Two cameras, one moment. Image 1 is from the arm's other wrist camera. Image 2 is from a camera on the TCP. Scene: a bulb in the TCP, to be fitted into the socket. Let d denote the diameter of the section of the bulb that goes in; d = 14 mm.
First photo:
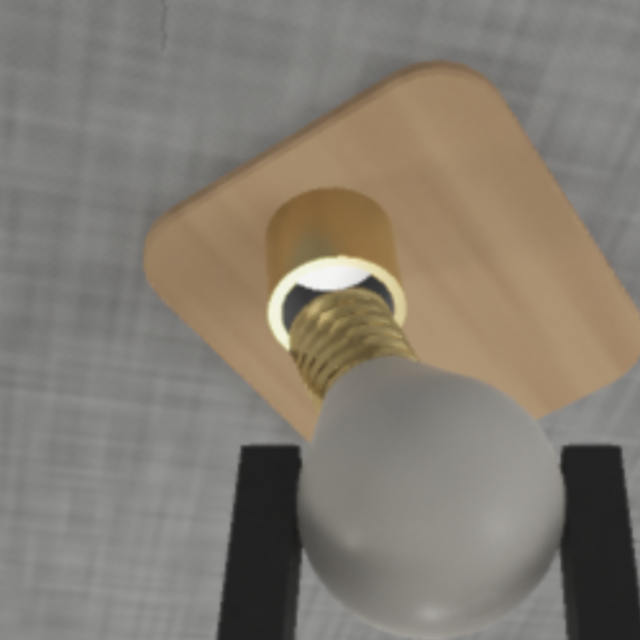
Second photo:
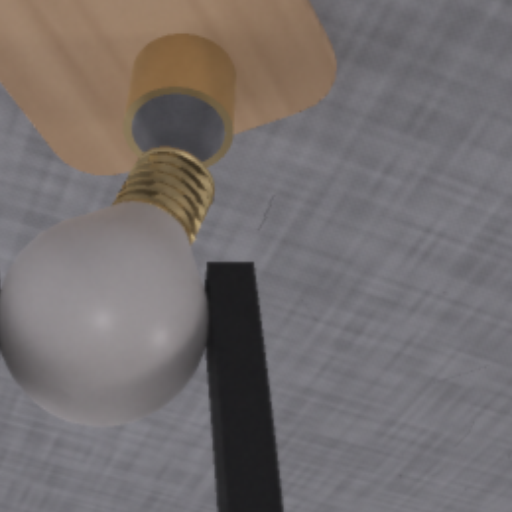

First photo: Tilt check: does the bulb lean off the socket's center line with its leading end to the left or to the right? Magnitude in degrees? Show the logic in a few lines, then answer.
Leading end at (338, 329)
30 mm back along its center line: (425, 495)
If it were straight, that would be at (359, 508)
The difference has a component of 68.1 px to the right
At about 8.99 px/mm, that's 68.1 / 8.99 = 7.6 mm
Its tail end leans asin(7.6 / 30) = 15° that way, so its leading end points to the left
Answer: 15 degrees left
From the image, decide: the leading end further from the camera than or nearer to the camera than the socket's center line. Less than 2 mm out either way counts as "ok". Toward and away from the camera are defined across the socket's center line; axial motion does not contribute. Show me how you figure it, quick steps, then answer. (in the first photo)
The first photo: leading end at (338, 329), socket at (337, 312)
The second photo: leading end at (175, 179), socket at (178, 131)
Let g be the gap along the axis, d the offset away from the first photo's camera, and s the offset to the right in the first photo
s ≈ -0.2 mm
In the first photo it looks 2.1 mm out along the axis: 0.65 g + 0.76 d = 2.1
In the second photo it looks 7.7 mm out along the axis: 0.64 g - 0.77 d + 0.05 s = 7.7
Solving: g = 7.6 mm, d = -3.7 mm
Answer: Nearer
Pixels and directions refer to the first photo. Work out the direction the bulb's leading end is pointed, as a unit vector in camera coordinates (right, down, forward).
[-0.37, -0.70, 0.61]
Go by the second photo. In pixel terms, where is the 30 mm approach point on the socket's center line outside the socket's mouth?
(163, 265)
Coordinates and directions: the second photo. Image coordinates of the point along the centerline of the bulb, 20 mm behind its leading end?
(131, 264)
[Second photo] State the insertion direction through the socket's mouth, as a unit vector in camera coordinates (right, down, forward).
[0.12, -0.75, 0.65]
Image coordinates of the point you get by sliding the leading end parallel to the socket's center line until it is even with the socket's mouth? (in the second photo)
(178, 148)
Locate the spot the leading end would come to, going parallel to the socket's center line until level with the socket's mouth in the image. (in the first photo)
(334, 290)
